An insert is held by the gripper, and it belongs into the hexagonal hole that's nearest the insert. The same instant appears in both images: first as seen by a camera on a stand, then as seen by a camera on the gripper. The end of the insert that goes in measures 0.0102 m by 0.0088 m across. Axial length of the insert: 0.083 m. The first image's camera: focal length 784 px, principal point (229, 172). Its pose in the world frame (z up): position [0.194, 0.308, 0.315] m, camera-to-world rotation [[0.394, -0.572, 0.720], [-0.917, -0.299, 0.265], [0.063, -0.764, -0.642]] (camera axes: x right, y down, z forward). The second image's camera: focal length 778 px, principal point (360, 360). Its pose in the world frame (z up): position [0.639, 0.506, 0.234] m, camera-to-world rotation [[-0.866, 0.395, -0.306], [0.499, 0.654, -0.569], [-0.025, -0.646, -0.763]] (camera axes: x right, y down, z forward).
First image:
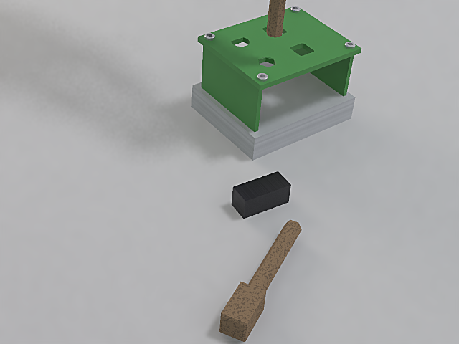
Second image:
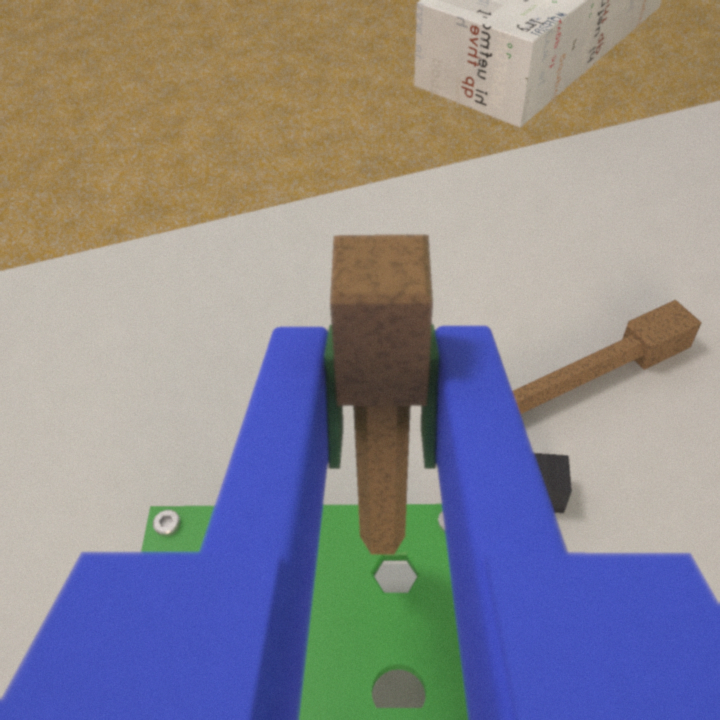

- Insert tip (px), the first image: (274, 33)
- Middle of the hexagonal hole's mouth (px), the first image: (267, 61)
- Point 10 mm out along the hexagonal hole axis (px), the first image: (268, 47)
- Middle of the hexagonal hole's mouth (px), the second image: (395, 572)
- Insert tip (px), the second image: (382, 536)
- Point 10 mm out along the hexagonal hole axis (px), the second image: (396, 553)
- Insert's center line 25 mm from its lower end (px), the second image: (382, 477)
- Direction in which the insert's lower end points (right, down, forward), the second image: [0.02, 0.65, 0.76]
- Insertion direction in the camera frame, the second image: [0.02, 0.65, 0.76]
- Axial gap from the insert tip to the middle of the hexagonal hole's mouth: 19.0 mm
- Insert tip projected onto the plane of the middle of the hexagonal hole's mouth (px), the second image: (382, 573)
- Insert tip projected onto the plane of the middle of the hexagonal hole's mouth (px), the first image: (271, 60)

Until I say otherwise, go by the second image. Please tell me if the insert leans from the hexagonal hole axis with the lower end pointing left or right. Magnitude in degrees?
0°

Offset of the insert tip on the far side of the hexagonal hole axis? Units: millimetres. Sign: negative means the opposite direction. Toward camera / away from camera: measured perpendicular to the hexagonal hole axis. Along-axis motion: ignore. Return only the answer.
-0.3

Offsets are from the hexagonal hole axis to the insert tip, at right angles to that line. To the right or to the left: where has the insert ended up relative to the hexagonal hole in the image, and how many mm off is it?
To the left, 3.1 mm

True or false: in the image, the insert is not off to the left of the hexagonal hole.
False
